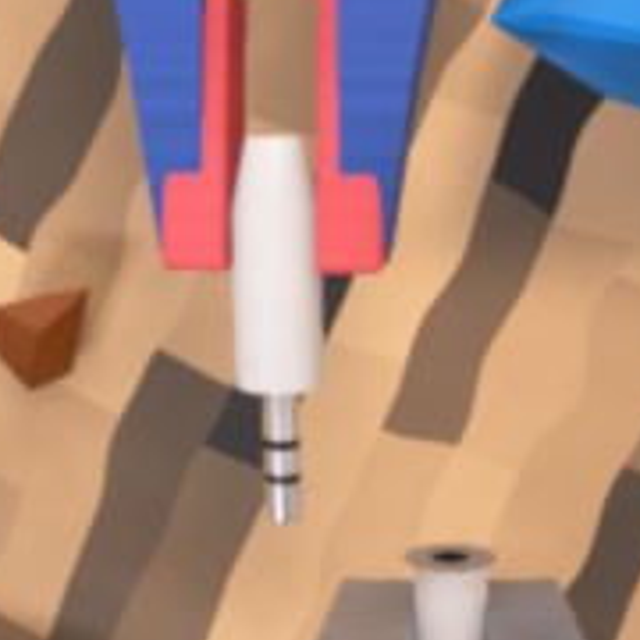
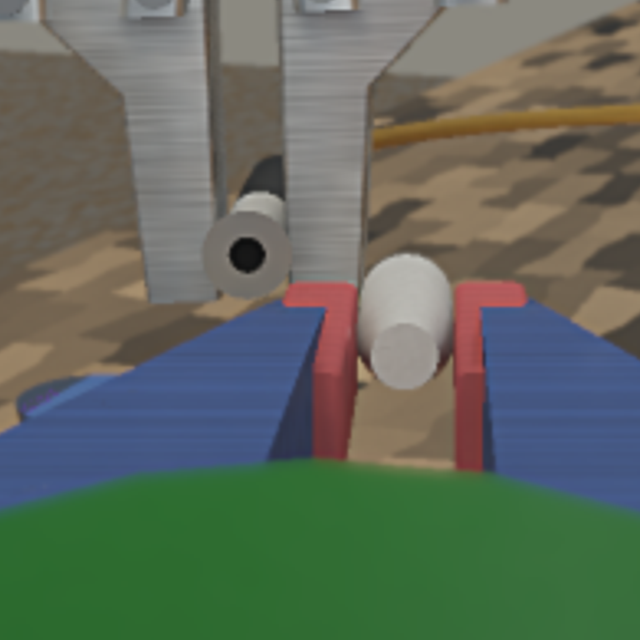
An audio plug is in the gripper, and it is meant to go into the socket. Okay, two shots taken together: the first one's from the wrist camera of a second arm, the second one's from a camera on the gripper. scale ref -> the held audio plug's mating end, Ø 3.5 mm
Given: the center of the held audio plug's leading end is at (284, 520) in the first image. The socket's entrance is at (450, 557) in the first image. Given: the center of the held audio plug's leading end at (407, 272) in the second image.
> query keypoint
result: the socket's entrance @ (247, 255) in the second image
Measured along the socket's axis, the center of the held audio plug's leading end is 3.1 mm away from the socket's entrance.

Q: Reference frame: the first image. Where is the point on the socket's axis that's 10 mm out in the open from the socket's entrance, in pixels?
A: (450, 459)

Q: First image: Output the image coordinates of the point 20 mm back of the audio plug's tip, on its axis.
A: (278, 323)

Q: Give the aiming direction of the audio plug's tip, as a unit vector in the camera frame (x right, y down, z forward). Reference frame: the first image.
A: [0.01, 1.00, -0.03]

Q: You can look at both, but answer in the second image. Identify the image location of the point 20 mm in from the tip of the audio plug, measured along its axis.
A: (406, 312)

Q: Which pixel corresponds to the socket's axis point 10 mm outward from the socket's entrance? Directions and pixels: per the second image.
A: (237, 277)

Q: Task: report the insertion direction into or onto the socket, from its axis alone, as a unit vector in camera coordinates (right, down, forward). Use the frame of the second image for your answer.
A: [0.00, -0.13, 0.99]

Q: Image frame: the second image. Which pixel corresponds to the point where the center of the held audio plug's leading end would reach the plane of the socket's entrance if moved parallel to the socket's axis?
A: (408, 265)

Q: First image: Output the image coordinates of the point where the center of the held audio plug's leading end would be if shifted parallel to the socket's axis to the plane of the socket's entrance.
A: (285, 549)

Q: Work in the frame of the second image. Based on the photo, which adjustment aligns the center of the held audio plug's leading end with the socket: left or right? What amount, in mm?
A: 16.3 mm left

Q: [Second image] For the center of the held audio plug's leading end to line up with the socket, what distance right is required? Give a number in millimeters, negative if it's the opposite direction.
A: -16.3

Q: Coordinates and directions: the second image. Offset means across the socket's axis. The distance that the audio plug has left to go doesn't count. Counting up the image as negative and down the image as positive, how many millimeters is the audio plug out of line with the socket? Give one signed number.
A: +1.1 mm

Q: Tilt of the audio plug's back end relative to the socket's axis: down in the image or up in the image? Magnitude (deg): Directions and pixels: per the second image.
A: 3° up

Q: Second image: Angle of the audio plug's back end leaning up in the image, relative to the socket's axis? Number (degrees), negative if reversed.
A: 3
